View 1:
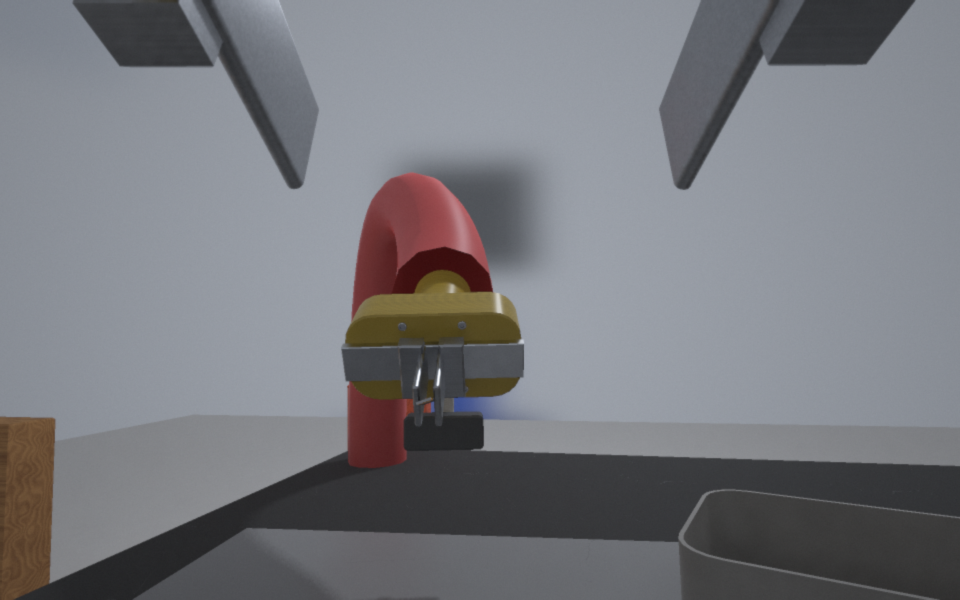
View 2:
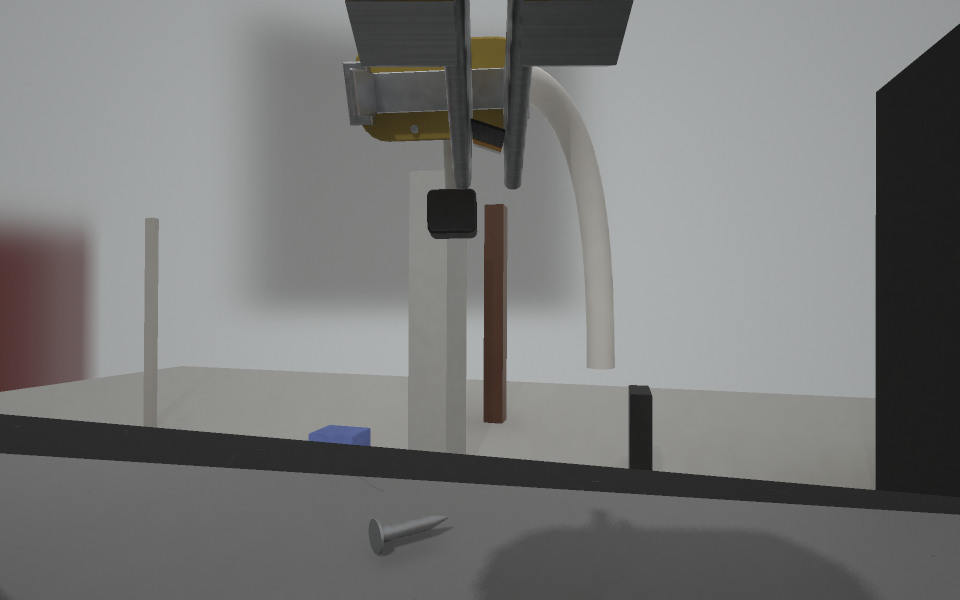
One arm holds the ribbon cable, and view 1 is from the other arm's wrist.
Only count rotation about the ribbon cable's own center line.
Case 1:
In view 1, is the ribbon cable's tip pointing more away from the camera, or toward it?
toward
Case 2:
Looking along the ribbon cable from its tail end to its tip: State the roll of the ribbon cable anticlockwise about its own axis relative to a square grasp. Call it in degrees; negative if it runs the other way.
-18
